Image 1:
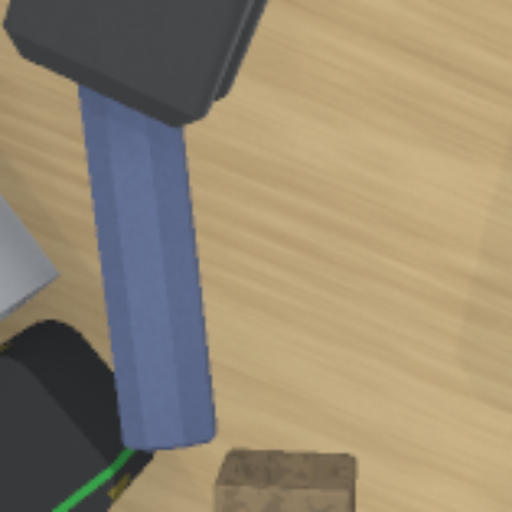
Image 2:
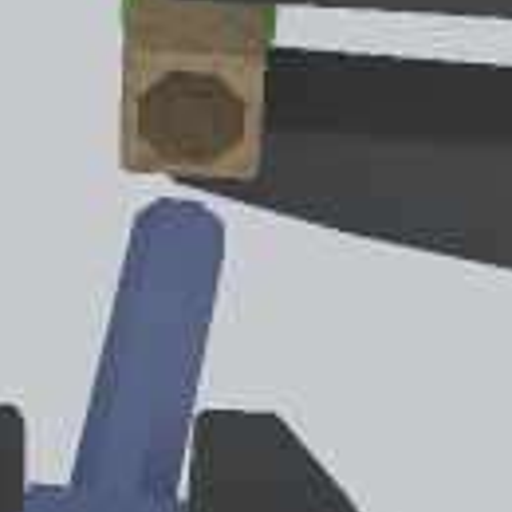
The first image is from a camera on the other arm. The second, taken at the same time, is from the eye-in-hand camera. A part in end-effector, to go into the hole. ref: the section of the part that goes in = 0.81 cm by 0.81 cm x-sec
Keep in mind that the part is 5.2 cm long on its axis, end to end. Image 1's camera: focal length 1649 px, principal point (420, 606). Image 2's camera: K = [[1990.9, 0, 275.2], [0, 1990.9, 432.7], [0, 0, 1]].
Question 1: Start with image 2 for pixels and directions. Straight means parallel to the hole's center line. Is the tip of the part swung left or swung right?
It's swung right.

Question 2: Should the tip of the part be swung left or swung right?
It should be swung left.

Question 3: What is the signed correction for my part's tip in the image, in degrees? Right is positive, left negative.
-6°

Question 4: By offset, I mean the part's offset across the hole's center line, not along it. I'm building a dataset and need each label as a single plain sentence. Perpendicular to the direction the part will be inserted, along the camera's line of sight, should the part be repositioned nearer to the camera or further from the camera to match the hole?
It should be repositioned nearer to the camera.

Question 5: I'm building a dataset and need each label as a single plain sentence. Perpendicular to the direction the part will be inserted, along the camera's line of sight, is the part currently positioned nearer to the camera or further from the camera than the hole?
It is positioned further from the camera.

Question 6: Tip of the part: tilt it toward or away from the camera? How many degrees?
Away, 8°
